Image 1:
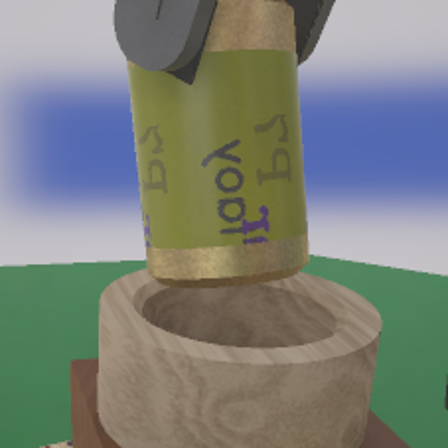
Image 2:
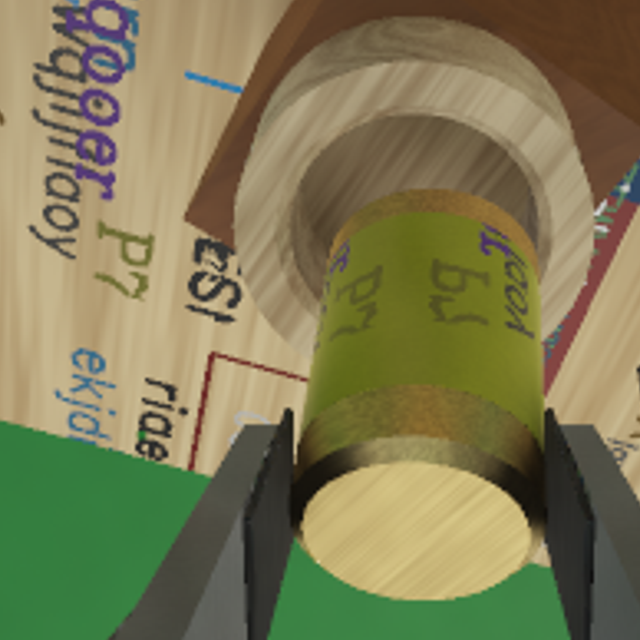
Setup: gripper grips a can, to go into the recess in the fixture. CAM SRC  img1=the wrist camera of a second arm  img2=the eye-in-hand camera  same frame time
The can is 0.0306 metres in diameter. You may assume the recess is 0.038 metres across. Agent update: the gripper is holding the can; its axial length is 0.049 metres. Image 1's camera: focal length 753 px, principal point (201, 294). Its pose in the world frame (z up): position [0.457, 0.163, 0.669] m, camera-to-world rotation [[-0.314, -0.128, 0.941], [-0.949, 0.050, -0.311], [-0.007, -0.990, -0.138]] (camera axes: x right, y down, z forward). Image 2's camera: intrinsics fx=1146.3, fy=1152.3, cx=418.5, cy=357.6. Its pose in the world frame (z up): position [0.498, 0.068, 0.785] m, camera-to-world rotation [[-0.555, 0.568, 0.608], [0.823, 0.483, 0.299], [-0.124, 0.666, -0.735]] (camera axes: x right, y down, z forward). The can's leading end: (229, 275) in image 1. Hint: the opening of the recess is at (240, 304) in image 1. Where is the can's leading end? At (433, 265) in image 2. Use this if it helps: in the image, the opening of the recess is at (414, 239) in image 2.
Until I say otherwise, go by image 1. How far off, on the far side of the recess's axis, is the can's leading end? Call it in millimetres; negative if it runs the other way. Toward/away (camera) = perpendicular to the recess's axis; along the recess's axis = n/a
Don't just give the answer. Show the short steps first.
Image 1: leading end at (229, 275), recess at (240, 304)
Image 2: leading end at (433, 265), recess at (414, 239)
Let g be the gap along the axis, d the offset away from image 1's camera, and s the offset to the right in image 1
s ≈ -2.5 mm
In image 1 it looks 5.2 mm out along the axis: 0.94 g + 0.35 d = 5.2
In image 2 it looks 2.9 mm across the axis (right is positive): -0.83 d - 0.56 s = 2.9
Solving: g = 6.2 mm, d = -1.8 mm
Final answer: -1.8

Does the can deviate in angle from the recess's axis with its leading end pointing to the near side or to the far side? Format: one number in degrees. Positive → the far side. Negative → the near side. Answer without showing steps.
-10

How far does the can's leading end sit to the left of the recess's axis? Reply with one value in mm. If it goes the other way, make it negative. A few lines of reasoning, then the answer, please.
Leading end at (229, 275), recess at (240, 304)
Gap along the axis ≈ 6.2 mm
Pushed straight in, it lands at (226, 306)
Its miss has a component of 13.0 px left
Scale that way ≈ 5.17 px/mm
Offset = 13.0 / 5.17 = 2.5 mm
Final answer: +2.5

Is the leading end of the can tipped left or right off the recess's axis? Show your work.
Leading end at (229, 275)
30 mm back along its center line: (216, 114)
If it were straight, that would be at (242, 114)
The difference has a component of 26.7 px left
At about 5.56 px/mm, that's 26.7 / 5.56 = 4.8 mm
Its rear end leans asin(4.8 / 30) = 9° that way, so its leading end points right
Final answer: right
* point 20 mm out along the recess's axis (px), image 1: (248, 203)
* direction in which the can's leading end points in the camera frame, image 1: [0.09, 0.98, 0.16]
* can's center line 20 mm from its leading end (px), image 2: (427, 362)
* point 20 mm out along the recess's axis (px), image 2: (413, 304)
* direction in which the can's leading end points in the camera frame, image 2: [0.05, -0.70, 0.71]
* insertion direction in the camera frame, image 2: [0.00, -0.53, 0.85]
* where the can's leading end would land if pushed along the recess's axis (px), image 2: (433, 246)
